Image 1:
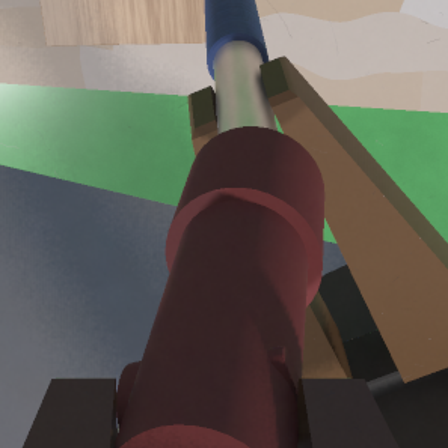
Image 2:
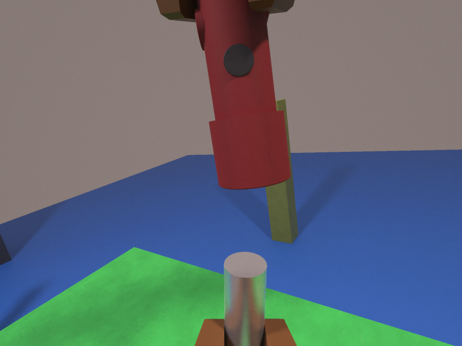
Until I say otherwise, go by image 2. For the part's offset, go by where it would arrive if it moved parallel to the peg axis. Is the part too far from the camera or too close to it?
Too far from the camera, by 9.2 mm.

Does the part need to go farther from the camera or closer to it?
Closer to the camera, by 9.2 mm.

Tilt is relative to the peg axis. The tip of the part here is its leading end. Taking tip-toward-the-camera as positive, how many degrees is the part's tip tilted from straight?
5 degrees

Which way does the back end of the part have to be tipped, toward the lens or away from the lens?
Toward the lens

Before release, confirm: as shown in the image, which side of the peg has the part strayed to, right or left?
Right

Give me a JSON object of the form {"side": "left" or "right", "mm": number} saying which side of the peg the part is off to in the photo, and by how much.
{"side": "right", "mm": 1.9}

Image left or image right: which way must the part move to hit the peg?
Image left

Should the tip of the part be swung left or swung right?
It should be swung left.

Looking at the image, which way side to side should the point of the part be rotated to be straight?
Left

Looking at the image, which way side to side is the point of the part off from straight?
Right
